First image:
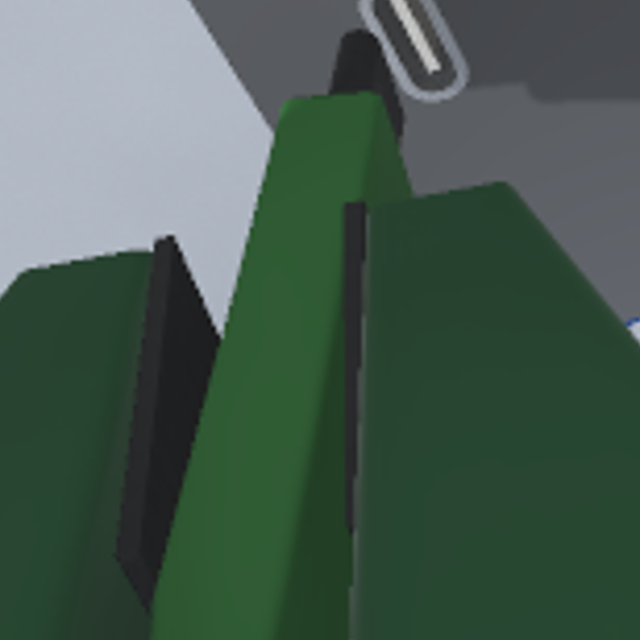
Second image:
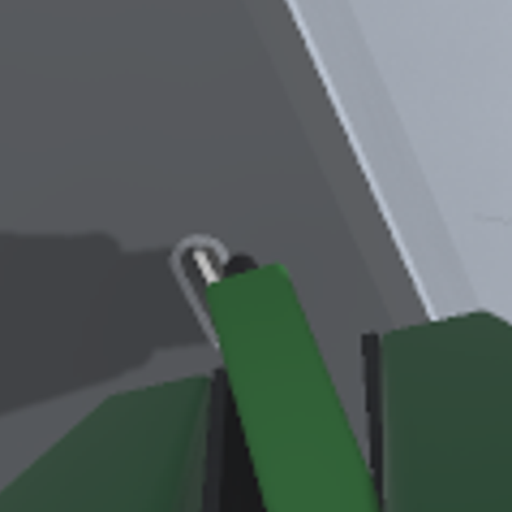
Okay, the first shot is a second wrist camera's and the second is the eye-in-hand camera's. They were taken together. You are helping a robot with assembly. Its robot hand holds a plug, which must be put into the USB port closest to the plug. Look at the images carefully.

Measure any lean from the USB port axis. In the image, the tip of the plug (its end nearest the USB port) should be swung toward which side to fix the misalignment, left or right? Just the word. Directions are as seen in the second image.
right
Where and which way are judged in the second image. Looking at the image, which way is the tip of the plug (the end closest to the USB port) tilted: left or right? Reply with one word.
left
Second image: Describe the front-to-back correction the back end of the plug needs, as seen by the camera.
Leaning away from the camera
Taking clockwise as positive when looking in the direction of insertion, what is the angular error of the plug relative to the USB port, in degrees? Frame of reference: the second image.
10°
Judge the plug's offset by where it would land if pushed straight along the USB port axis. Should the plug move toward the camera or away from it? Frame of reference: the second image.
away
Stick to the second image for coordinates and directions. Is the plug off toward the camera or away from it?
toward
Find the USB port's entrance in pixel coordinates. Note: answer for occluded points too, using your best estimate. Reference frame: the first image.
(414, 40)
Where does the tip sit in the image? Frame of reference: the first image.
(373, 78)
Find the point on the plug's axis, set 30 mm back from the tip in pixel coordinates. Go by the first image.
(283, 523)
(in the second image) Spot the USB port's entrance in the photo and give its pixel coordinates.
(217, 294)
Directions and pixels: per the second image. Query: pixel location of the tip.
(250, 304)
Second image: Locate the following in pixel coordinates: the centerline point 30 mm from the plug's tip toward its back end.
(320, 508)
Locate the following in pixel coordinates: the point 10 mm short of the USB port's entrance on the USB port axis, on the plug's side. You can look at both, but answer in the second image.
(211, 359)
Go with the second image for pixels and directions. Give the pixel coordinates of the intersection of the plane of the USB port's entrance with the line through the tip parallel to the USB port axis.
(251, 286)
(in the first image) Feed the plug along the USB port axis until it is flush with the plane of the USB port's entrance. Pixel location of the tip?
(372, 48)
